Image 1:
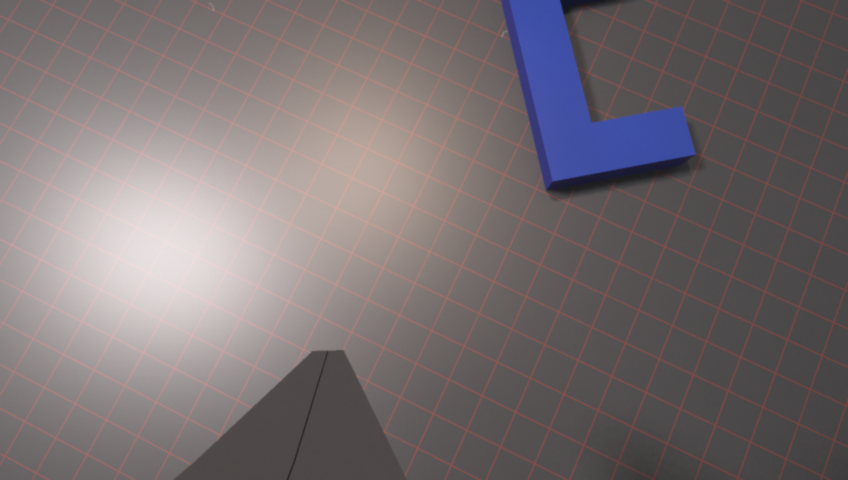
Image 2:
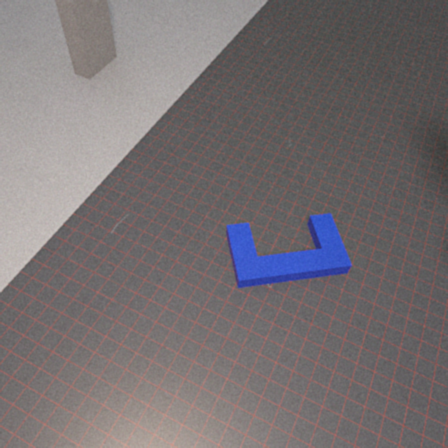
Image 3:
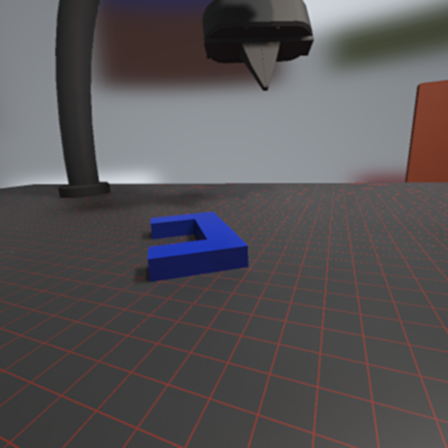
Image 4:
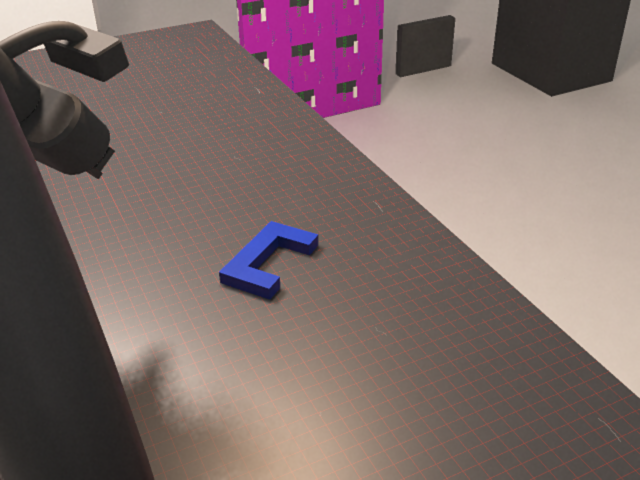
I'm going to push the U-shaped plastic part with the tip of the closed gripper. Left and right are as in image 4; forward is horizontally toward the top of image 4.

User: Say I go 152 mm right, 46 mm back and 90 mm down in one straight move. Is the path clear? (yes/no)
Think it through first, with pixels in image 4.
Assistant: Path of the gripper's tip: [99, 176] to [278, 288]
Height above the table: 128 mm to 38 mm
Nothing is in the way.
Answer: yes
